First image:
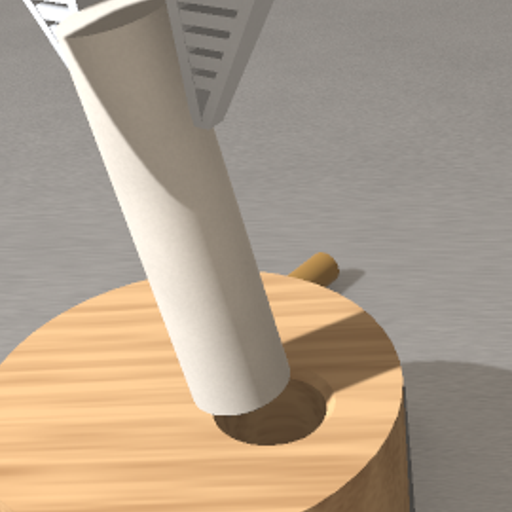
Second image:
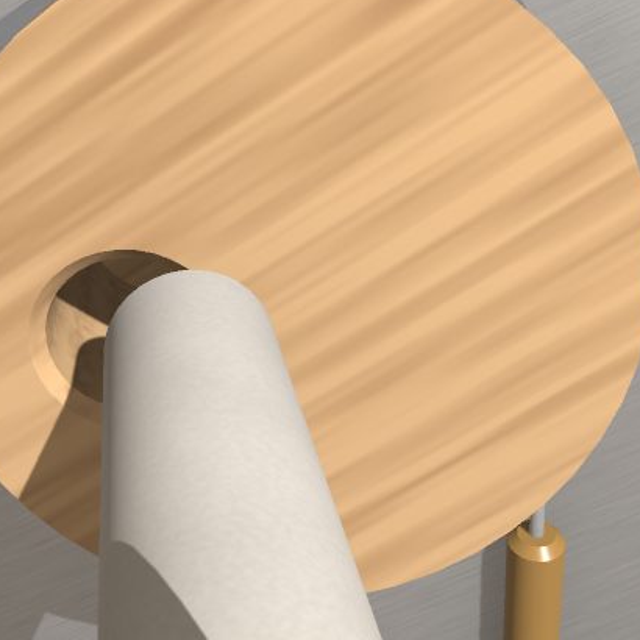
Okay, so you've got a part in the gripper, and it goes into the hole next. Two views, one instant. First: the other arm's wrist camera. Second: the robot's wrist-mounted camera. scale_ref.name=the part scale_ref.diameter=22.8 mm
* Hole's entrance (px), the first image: [273, 403]
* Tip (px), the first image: [242, 386]
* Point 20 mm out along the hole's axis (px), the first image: [263, 331]
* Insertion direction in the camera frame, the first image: [0.14, 0.83, 0.53]
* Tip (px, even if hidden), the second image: [189, 346]
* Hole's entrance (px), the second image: [128, 342]
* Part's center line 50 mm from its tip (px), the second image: [227, 580]
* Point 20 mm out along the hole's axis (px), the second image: [107, 423]
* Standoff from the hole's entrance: 1.8 mm
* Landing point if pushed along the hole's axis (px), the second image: [190, 340]
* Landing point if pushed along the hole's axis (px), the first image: [243, 392]

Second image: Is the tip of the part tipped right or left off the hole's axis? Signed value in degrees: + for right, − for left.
-7

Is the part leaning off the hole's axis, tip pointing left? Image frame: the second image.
Yes

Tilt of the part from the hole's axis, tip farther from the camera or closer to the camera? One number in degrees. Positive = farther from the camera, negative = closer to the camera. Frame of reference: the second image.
6

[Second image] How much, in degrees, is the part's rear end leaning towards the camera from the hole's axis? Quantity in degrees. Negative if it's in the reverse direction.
6

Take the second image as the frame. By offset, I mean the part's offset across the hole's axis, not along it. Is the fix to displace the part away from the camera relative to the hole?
Yes

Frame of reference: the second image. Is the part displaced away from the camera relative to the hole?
No
